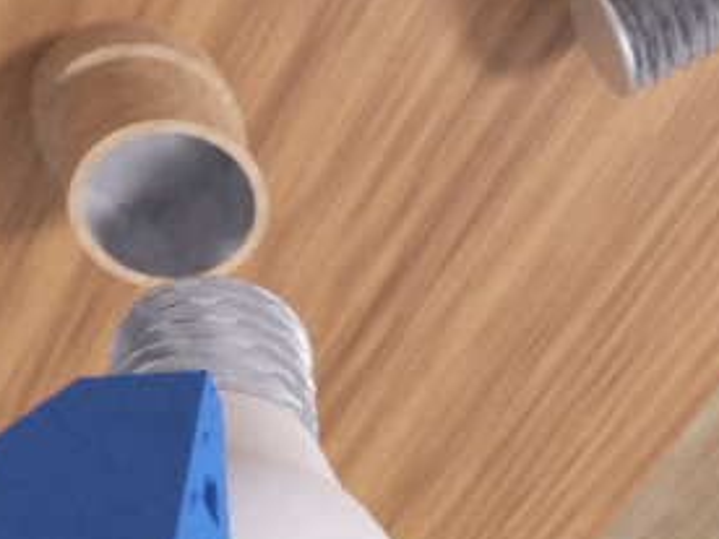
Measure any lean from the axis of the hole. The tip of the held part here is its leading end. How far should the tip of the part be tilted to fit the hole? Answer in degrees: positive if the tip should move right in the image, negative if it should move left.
-12°
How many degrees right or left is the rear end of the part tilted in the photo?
12° left.
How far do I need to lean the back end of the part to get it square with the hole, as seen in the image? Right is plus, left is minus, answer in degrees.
12°
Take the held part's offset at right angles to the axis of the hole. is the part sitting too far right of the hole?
no
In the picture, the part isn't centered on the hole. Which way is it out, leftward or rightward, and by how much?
Leftward, 1.2 mm
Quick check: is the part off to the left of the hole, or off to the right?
It's off to the left.
